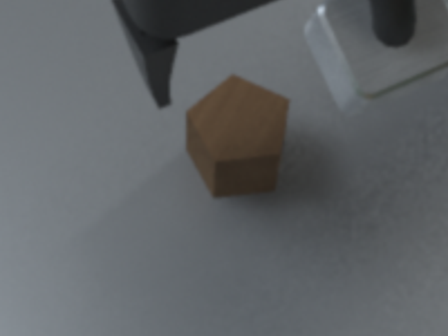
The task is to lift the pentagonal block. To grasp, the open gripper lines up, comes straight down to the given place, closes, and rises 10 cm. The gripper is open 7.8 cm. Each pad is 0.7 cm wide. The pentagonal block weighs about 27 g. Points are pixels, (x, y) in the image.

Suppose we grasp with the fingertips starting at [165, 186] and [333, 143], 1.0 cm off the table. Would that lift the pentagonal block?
Yes.
